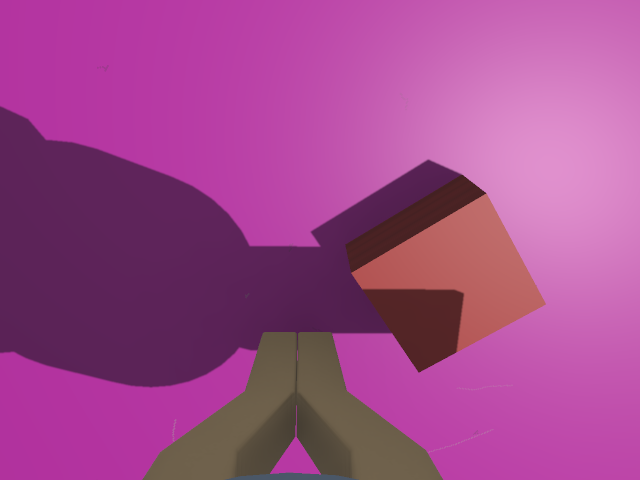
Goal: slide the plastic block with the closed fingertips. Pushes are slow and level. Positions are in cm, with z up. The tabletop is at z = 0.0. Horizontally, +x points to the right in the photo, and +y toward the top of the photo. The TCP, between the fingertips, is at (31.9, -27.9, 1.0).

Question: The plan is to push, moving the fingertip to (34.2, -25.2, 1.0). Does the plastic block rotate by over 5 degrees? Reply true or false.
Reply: true

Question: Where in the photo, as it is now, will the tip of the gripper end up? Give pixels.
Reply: (388, 255)

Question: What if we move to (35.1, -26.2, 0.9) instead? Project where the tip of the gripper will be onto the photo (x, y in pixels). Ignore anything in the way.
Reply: (425, 292)
